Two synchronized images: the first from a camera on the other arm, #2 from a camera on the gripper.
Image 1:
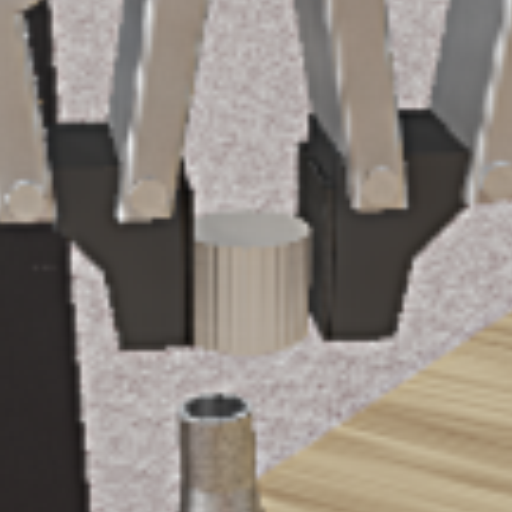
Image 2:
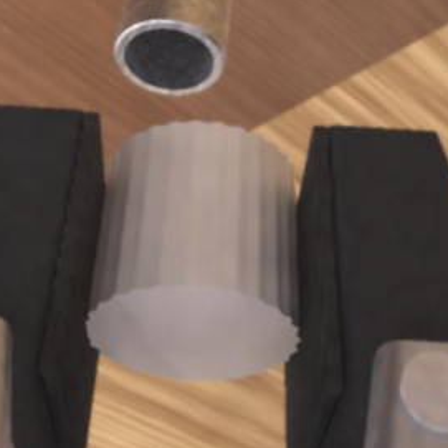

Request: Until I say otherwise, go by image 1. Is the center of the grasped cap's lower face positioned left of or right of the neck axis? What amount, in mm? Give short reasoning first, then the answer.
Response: Leading end at (245, 332), neck at (215, 407)
Gap along the axis ≈ 11.5 mm
Pushed straight on, it lands at (248, 411)
Its miss has a component of 33.3 px right
Scale that way ≈ 7.26 px/mm
Offset = 33.3 / 7.26 = 4.6 mm
=> 4.6 mm right

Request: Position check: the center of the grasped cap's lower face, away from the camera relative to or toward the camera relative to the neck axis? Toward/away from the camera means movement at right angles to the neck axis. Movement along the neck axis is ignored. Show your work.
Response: Image 1: leading end at (245, 332), neck at (215, 407)
Image 2: leading end at (201, 179), neck at (169, 60)
Let g be the gap along the axis, d the offset away from image 1's camera, and s the offset to the right in image 1
s ≈ 4.6 mm
In image 1 it looks 9.8 mm out along the axis: 0.92 g + 0.4 d = 9.8
In image 2 it looks 9.9 mm out along the axis: 0.75 g - 0.66 d + 0.01 s = 9.9
Solving: g = 11.5 mm, d = -1.9 mm
=> toward

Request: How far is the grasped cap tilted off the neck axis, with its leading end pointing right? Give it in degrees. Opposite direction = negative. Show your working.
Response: Leading end at (245, 332)
10 mm back along its center line: (246, 262)
If it were straight, that would be at (242, 262)
The difference has a component of 3.7 px right
At about 7.56 px/mm, that's 3.7 / 7.56 = 0.5 mm
Its rear end leans asin(0.5 / 10) = 3° that way, so its leading end points left
=> -3
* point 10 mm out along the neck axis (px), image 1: (212, 339)
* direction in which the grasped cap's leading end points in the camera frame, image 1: [0.03, 0.91, 0.42]
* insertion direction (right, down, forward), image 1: [0.07, 0.91, 0.42]
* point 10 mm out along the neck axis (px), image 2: (154, 143)
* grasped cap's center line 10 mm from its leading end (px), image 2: (195, 281)
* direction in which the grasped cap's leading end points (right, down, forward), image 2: [0.05, -0.73, 0.68]
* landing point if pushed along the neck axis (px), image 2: (213, 81)

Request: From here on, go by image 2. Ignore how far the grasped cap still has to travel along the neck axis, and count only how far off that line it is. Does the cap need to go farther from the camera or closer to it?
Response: Closer to the camera, by 2.1 mm.

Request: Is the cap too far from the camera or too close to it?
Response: Too far from the camera, by 2.1 mm.
